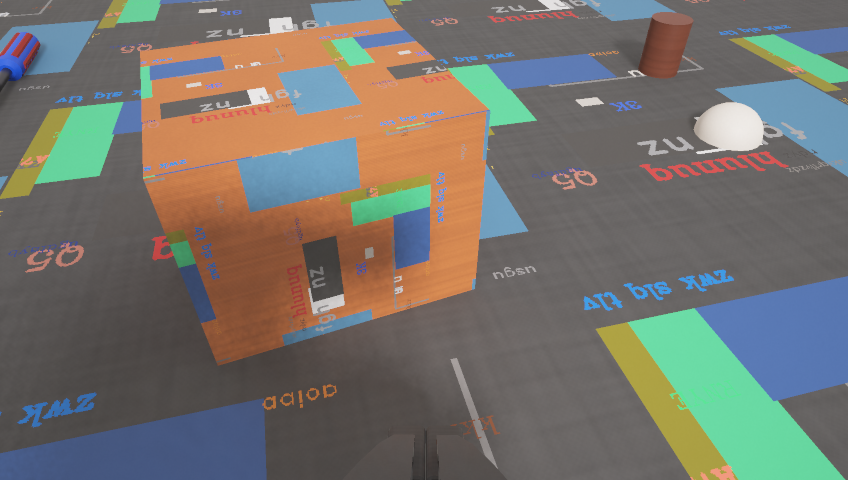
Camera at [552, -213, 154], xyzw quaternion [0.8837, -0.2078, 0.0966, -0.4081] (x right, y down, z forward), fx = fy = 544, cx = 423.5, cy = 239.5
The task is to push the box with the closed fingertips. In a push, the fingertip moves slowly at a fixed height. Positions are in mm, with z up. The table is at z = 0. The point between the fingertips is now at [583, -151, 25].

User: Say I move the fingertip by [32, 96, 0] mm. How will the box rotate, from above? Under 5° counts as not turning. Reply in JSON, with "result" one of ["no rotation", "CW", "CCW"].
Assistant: {"result": "CCW"}
